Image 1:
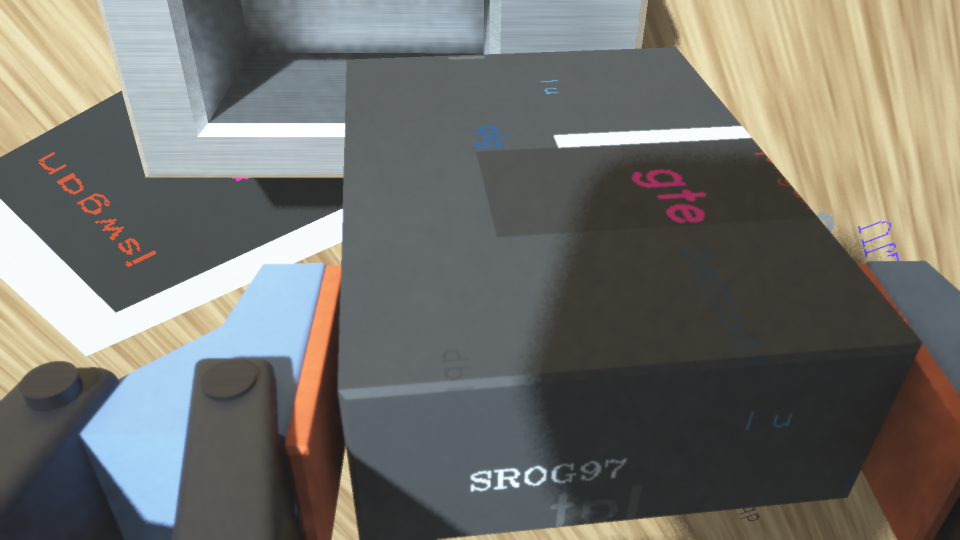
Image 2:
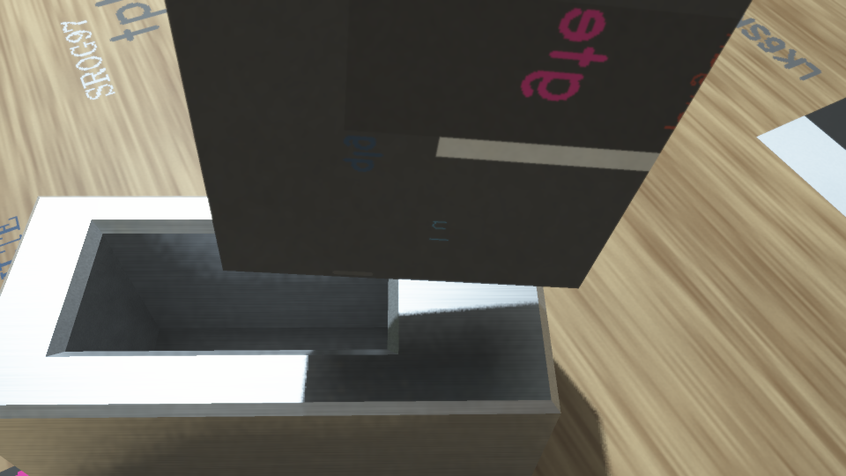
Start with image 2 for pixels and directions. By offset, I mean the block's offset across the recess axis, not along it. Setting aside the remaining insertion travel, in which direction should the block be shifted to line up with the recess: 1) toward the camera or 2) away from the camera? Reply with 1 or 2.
2
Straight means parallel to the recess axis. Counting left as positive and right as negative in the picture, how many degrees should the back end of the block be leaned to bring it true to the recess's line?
5.4°
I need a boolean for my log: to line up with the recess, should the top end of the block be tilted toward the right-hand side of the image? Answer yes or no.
no
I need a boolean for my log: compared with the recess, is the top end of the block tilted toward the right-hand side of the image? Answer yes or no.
yes
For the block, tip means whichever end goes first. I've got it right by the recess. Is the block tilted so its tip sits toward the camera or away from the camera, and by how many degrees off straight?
Tip away from the camera, 2.7°
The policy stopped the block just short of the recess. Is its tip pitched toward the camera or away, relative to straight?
Its tip is pitched away from the camera.
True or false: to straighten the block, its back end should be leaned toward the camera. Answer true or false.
false
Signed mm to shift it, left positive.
30 mm
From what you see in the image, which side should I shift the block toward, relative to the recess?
The left
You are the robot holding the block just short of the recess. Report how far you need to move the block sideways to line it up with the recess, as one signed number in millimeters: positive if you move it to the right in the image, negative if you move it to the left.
-30 mm
